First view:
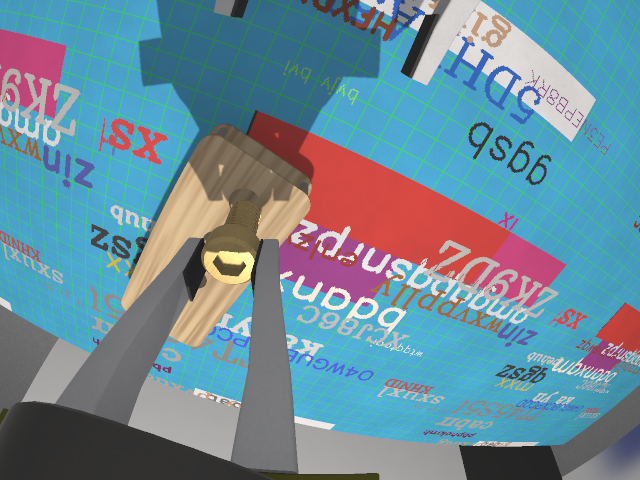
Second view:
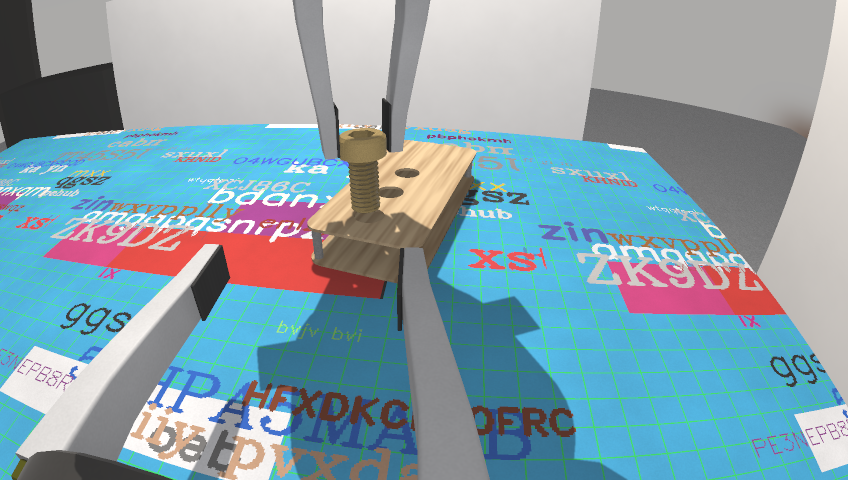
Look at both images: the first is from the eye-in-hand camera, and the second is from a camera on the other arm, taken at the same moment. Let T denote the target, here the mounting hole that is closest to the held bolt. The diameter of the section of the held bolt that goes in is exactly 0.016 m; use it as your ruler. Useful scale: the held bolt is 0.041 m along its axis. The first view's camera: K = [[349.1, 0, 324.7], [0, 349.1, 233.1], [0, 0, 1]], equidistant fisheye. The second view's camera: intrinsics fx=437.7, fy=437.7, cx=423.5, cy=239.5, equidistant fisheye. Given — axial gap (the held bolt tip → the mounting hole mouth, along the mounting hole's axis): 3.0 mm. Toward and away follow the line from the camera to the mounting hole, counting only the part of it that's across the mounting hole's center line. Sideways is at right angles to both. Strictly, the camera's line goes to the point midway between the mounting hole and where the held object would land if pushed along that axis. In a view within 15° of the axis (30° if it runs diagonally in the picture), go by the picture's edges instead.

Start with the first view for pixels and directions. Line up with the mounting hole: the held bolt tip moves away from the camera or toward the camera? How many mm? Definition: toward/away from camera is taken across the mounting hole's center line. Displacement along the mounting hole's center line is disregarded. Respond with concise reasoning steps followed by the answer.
The first view: tip at [245, 213], mounting hole at [244, 203]
The second view: tip at [365, 207], mounting hole at [369, 215]
Let g be the gap along the axis, d the offset away from the first view's camera, and s the offset to the right in the first view
s ≈ 2.5 mm
In the first view it looks 4.6 mm out along the axis: 0.49 g + 0.87 d - 0.01 s = 4.6
In the second view it looks 4.6 mm out along the axis: 0.88 g + 0.46 d + 0.11 s = 4.6
Solving: g = 3.0 mm, d = 3.6 mm
Final answer: toward, 3.6 mm

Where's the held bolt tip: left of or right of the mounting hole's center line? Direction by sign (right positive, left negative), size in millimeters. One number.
2.5

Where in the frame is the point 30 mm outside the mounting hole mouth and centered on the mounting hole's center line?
[231, 234]

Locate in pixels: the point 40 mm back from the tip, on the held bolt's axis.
[229, 262]

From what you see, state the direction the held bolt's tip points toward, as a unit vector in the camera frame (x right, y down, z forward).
[-0.03, -0.54, 0.84]

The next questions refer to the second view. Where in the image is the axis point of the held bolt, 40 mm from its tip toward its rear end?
[361, 136]

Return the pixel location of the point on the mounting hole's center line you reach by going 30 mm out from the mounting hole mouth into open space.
[367, 163]

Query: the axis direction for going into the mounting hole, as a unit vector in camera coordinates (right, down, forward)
[-0.03, 0.85, 0.53]

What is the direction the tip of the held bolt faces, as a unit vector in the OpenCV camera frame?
[0.00, 0.86, 0.51]

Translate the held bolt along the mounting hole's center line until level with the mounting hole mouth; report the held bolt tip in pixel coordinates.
[366, 212]

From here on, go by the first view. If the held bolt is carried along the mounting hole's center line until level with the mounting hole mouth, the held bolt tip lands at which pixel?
[246, 210]

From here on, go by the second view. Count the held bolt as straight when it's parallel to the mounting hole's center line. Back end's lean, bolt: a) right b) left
b

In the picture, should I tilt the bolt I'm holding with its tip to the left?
Yes
